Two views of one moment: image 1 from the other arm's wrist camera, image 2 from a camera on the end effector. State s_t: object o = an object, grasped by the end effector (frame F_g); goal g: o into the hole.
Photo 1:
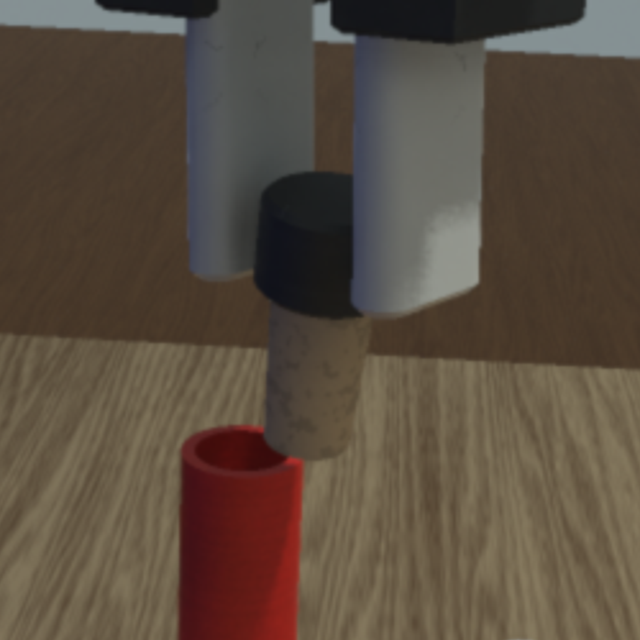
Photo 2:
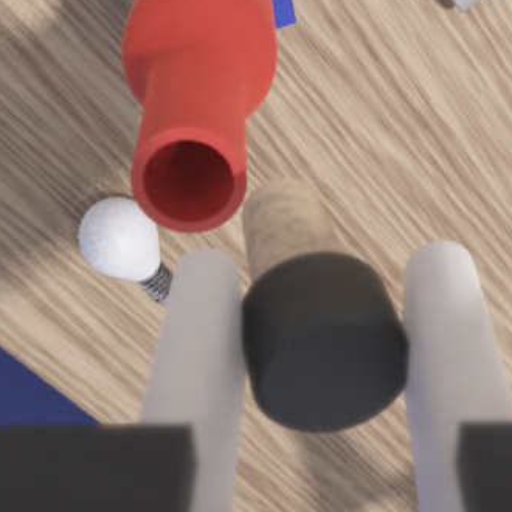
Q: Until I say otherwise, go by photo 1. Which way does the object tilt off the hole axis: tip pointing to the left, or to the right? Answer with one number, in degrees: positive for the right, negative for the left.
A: -4

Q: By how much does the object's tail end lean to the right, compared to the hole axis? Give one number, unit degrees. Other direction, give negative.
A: 4

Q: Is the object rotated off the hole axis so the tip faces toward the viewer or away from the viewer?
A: Away

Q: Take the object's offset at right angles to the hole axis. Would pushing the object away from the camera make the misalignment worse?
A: No

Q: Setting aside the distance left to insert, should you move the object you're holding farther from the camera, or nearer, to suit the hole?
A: Farther

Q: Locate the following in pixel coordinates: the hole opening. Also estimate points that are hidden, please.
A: [242, 450]

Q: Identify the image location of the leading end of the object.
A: [306, 437]

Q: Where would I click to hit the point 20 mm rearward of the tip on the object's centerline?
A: [321, 314]

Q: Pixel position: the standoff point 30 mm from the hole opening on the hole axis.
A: [248, 262]

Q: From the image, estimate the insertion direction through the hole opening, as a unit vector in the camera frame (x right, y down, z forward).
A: [-0.04, 0.95, 0.32]

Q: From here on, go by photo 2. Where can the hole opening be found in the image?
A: [188, 182]

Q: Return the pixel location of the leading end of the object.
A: [281, 214]

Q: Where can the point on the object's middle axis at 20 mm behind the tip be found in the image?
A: [306, 292]

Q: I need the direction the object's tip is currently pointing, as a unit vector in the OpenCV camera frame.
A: [-0.13, -0.66, 0.74]

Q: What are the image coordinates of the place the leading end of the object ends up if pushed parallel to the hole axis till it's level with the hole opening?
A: [279, 190]

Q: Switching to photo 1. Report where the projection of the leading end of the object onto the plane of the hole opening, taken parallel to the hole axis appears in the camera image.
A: [304, 484]

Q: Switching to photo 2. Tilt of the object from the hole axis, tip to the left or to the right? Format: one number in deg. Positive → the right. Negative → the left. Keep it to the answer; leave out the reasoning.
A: -7

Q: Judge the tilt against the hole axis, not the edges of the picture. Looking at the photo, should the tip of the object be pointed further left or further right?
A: It should be pointed further right.
